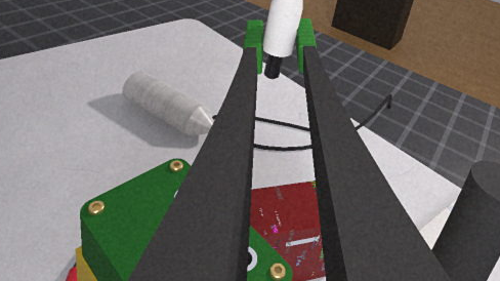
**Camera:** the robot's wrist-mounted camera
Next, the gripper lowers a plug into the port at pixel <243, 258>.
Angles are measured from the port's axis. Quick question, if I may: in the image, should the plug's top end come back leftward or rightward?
It should come back 1.9° leftward.

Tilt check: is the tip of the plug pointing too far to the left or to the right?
left

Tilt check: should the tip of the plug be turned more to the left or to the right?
right

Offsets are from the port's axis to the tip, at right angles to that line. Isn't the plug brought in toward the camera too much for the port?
No

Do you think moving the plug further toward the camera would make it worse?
No
